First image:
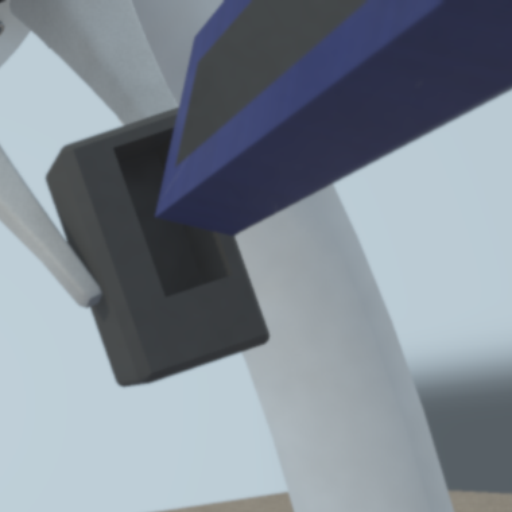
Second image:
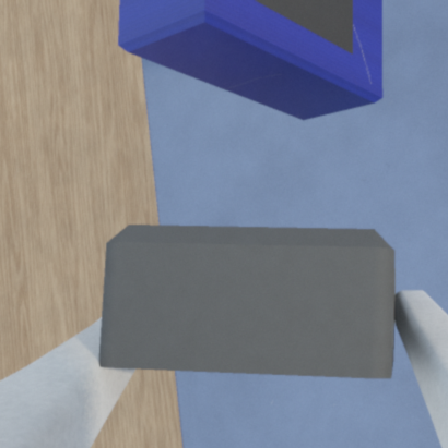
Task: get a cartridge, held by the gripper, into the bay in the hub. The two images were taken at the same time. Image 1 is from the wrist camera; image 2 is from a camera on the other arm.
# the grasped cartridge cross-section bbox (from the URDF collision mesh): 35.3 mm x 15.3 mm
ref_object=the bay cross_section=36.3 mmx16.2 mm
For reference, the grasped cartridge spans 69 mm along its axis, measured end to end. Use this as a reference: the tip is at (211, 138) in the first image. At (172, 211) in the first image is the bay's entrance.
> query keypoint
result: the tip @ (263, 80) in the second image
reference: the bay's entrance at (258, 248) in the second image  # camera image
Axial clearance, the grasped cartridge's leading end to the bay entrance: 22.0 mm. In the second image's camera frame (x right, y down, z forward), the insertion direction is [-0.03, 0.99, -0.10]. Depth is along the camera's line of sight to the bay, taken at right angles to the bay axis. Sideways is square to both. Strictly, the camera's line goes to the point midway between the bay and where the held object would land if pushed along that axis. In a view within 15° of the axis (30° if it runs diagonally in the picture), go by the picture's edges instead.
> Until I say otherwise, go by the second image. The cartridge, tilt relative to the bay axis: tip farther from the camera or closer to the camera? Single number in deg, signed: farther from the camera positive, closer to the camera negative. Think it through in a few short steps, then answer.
Tip at (263, 80)
10 mm back along its center line: (264, 9)
If it were straight, that would be at (266, 8)
The difference has a component of 0.5 px farther from the camera
At about 3.3 px/mm, that's 0.5 / 3.3 = 0.2 mm
Its tail end leans asin(0.2 / 10) = 1° that way, so its tip points closer to the camera
Answer: -1
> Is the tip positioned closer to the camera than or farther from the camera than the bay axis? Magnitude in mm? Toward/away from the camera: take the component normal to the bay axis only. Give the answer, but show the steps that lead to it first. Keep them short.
The second image: tip at (263, 80), bay at (258, 248)
The first image: tip at (211, 138), bay at (172, 211)
Let g be the gap along the axis, d the offset away from the second image's camera, and s the offset to the right in the second image
s ≈ -0.4 mm
In the second image it looks 22.6 mm out along the axis: 0.99 g - 0.11 d = 22.6
In the first image it looks -6.5 mm across the axis (down is positive): 0.99 d - 0.13 s = -6.5
Solving: g = 22.1 mm, d = -6.6 mm
Answer: 6.6 mm closer
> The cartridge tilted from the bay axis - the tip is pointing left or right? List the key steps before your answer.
Tip at (263, 80)
10 mm back along its center line: (264, 9)
If it were straight, that would be at (266, 8)
The difference has a component of 2.2 px left
At about 7.41 px/mm, that's 2.2 / 7.41 = 0.3 mm
Its tail end leans asin(0.3 / 10) = 2° that way, so its tip points right
Answer: Right
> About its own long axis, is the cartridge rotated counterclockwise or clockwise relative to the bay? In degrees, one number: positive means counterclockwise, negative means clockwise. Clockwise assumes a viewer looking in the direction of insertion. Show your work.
Across its tip, its midline runs from (227, 90) to (302, 68)
Matched to the bay, that would run from (213, 82) to (313, 78)
So it's rolled about 32° clockwise
Answer: -32
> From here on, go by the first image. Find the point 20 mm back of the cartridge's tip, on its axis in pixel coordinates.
(284, 75)
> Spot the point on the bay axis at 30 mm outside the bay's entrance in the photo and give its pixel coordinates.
(253, 149)
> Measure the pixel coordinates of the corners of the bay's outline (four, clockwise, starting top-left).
(112, 147), (179, 125), (232, 274), (165, 297)
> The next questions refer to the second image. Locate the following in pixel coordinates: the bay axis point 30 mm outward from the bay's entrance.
(267, 42)
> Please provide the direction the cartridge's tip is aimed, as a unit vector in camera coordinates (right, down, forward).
[0.00, 0.99, -0.11]
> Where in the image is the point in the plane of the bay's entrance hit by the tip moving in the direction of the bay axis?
(255, 242)
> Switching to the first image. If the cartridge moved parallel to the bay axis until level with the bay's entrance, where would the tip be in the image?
(159, 185)
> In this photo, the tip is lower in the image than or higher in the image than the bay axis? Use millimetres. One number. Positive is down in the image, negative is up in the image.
-6.4
